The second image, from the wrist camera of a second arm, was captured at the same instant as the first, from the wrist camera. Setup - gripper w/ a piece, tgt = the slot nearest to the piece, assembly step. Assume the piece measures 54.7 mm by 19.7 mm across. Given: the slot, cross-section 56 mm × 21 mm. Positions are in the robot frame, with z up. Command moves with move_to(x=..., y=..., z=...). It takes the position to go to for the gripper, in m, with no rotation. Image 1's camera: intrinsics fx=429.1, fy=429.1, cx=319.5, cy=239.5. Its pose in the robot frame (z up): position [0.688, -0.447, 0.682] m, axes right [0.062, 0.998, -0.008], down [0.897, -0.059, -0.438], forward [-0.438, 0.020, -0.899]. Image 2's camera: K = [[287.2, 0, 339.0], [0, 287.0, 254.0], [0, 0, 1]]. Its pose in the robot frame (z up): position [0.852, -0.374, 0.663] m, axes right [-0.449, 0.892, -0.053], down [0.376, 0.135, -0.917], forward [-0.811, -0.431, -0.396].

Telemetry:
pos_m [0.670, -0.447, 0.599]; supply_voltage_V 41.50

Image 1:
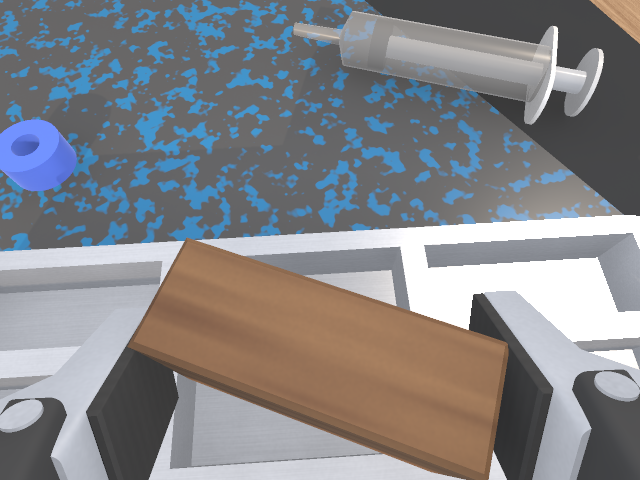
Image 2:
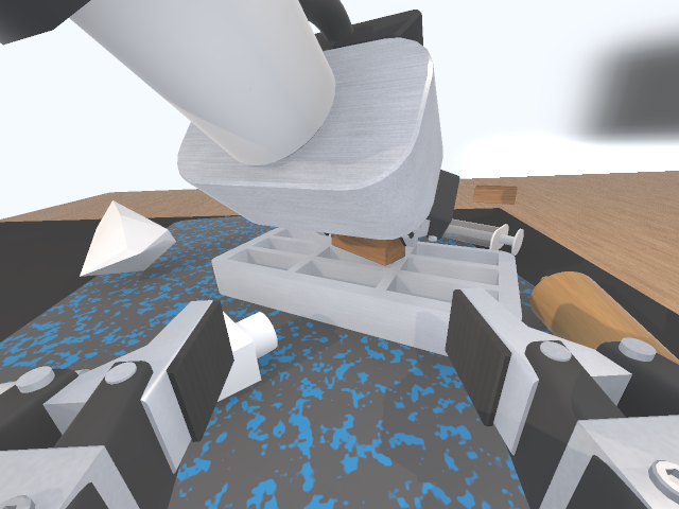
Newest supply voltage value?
41.50 V
